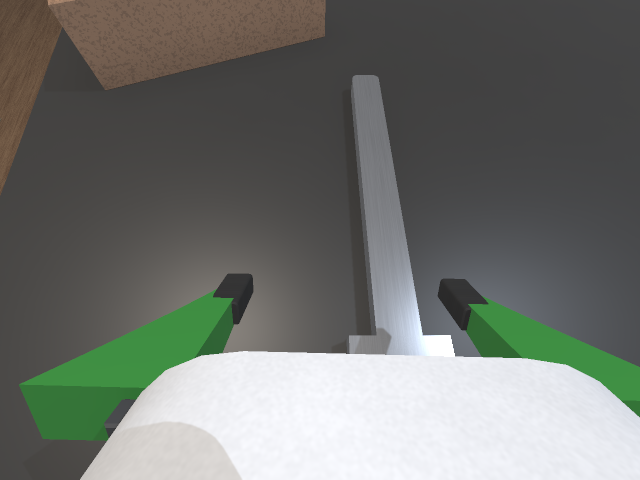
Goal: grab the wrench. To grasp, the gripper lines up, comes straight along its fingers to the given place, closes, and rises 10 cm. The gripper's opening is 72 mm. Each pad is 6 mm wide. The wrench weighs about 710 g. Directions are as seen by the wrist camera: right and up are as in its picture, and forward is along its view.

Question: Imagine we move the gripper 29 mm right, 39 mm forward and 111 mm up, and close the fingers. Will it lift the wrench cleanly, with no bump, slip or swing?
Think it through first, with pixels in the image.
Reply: Open fingertips: (326, 61) and (464, 64)
Their height above the table: 73 mm
Way in: clear.
Between the pads: nothing. They close 75 mm to the side of it.
Answer: No.

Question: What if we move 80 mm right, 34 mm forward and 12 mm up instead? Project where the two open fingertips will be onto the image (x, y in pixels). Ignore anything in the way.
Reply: (426, 249) and (569, 252)

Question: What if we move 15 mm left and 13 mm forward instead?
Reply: (225, 278) and (391, 282)

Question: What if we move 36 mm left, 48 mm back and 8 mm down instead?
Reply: (43, 349) and (364, 358)

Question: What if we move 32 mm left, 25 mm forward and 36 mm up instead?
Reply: (199, 199) and (349, 203)

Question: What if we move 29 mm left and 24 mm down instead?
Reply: (180, 343) and (365, 348)
